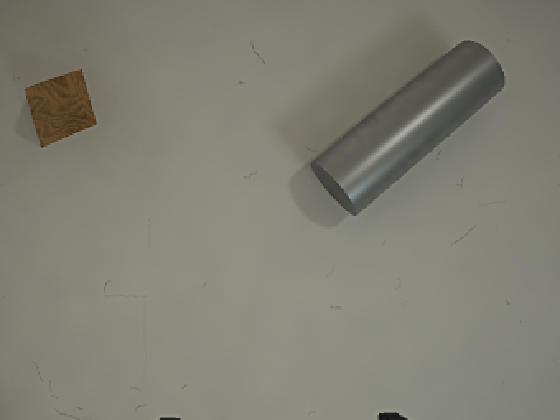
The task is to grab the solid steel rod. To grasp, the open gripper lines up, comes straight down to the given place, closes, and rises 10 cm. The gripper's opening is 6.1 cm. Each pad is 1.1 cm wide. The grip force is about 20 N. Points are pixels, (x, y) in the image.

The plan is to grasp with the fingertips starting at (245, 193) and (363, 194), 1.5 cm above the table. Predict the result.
A finger hits the solid steel rod on the way in.
